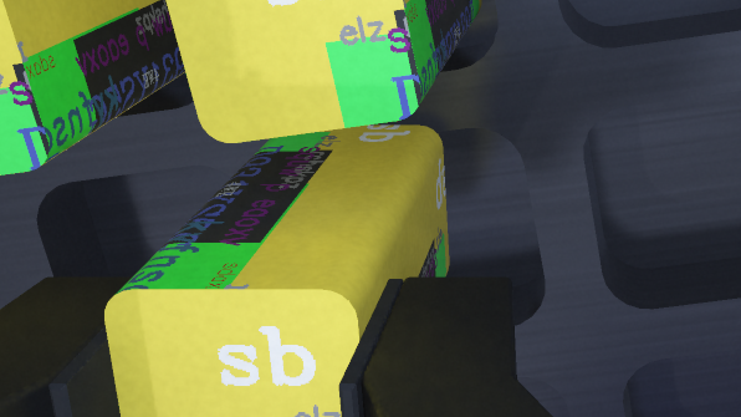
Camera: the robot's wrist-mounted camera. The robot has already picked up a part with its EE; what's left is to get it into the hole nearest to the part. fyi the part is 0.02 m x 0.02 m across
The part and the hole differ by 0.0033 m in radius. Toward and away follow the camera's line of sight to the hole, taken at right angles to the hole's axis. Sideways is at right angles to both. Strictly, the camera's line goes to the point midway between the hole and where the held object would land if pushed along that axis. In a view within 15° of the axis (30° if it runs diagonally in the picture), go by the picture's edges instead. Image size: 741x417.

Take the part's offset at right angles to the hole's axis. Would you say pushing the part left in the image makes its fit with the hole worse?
Yes
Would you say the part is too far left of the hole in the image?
Yes
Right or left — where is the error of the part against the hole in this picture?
Left
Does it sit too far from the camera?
No.
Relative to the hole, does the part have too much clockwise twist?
Yes.
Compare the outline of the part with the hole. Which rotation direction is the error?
Clockwise
